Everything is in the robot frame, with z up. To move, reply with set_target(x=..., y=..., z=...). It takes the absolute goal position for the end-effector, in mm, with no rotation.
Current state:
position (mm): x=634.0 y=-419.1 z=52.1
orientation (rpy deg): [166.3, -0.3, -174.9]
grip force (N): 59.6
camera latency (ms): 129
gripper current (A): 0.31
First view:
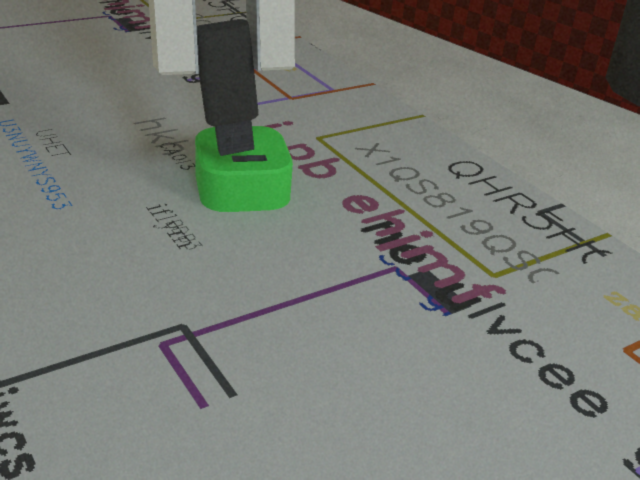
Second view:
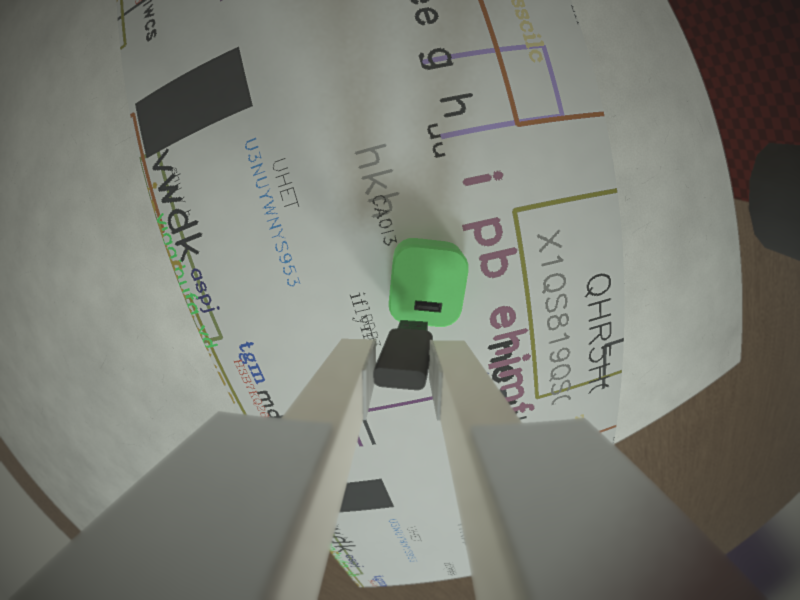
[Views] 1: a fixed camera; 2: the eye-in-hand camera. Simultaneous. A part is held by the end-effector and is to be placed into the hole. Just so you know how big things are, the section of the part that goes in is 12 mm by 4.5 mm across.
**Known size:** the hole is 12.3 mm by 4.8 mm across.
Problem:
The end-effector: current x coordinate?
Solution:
634.0

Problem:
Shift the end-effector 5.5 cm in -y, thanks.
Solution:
set_target(x=634.0, y=-474.1, z=52.1)

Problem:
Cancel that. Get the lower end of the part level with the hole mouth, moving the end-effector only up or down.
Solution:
set_target(x=634.0, y=-419.1, z=45.3)
